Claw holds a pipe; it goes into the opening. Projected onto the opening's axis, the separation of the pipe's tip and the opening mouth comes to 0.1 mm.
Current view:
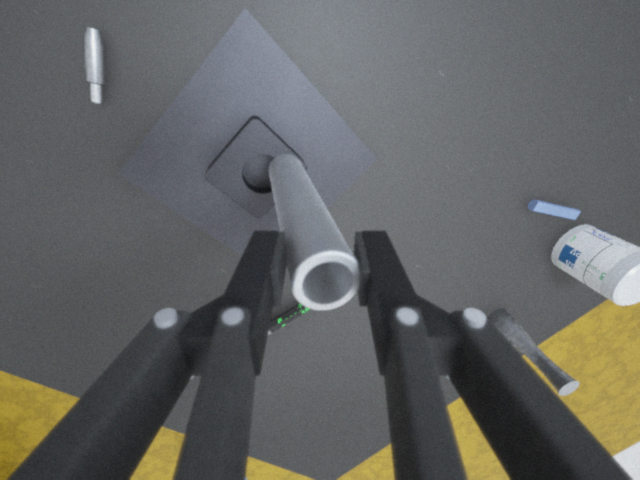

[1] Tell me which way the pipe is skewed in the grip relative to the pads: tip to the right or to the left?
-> left
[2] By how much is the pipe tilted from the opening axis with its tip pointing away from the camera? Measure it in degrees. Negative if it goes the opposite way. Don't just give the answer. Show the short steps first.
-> If it were straight, the pipe would be seen about 17° from end-on
It's seen about 17° from end-on
Its back end leans 17 - 17 = 0°
Final answer: 0
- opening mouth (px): (262, 174)
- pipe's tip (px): (285, 170)
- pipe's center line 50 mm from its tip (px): (296, 198)
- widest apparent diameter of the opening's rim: 42 px
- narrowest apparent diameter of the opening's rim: 39 px
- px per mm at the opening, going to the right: 1.6
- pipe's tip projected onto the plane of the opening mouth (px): (285, 170)
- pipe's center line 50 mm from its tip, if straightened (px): (296, 198)
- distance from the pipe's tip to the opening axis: 14.8 mm
